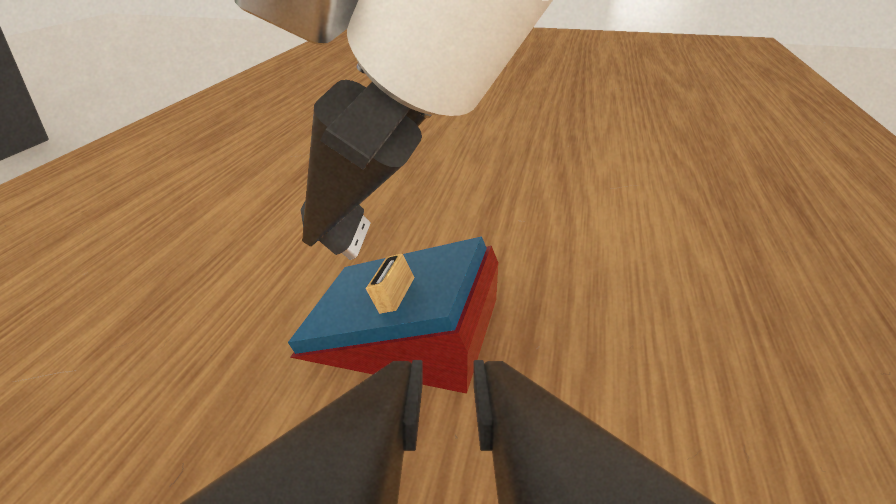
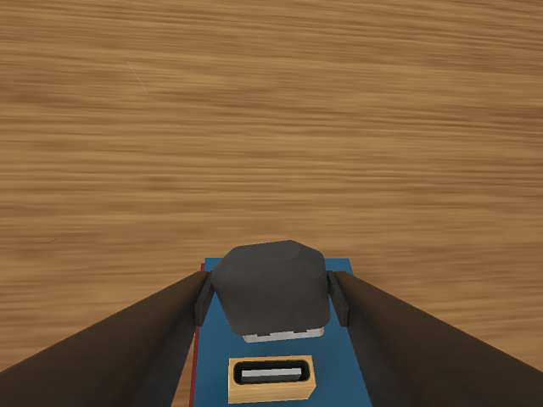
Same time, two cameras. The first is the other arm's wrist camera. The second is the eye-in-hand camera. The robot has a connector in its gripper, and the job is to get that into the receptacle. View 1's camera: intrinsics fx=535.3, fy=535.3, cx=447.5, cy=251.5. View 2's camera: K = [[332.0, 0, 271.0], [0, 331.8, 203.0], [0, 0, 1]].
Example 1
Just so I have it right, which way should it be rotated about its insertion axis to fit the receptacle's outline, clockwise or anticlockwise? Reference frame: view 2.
Anticlockwise
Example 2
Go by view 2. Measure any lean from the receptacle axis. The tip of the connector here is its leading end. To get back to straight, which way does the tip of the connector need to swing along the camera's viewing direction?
Away from the camera
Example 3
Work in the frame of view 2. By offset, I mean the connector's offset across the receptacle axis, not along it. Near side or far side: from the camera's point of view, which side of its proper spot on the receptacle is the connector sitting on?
Far side
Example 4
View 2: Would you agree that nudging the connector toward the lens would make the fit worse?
No
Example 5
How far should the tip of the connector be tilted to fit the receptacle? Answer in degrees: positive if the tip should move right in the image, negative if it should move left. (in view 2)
-19°
